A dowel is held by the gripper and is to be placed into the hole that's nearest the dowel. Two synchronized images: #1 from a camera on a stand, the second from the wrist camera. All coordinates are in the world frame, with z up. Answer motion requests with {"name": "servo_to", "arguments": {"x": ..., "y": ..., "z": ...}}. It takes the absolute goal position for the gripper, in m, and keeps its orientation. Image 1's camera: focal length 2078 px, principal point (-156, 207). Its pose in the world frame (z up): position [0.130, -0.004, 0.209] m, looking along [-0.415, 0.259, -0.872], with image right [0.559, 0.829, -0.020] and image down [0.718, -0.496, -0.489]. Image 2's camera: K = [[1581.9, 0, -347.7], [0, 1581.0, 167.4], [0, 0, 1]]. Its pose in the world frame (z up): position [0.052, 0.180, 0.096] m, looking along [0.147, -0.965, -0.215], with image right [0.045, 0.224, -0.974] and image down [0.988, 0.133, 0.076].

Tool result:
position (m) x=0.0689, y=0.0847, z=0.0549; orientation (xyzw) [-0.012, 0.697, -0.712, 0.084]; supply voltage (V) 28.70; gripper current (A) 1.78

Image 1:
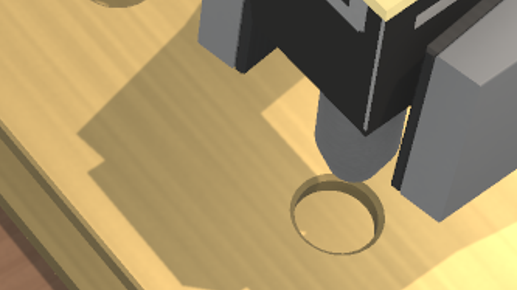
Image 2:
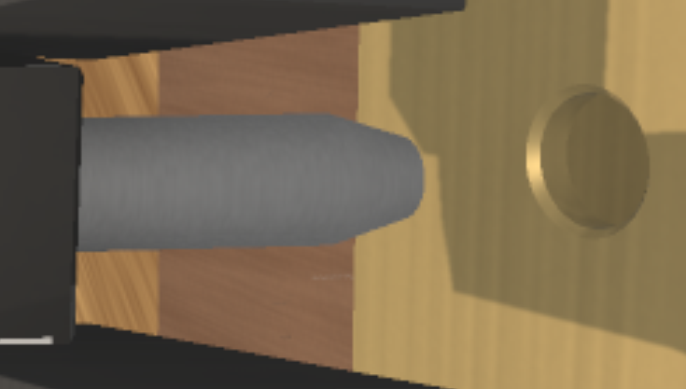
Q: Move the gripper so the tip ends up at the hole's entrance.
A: {"name": "servo_to", "arguments": {"x": 0.0687, "y": 0.0858, "z": 0.0422}}
